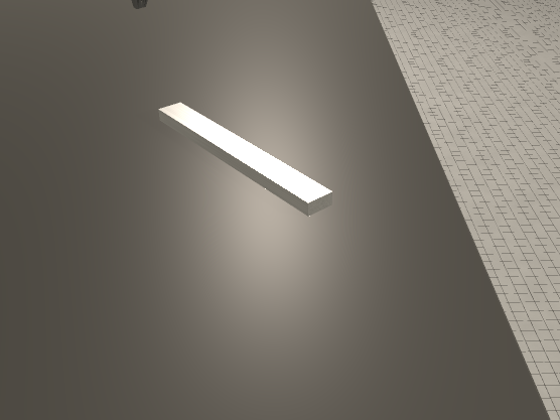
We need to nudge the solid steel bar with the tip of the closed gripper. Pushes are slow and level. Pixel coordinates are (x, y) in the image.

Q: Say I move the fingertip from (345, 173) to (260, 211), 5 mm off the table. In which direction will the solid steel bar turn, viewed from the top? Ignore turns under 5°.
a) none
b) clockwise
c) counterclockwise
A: b
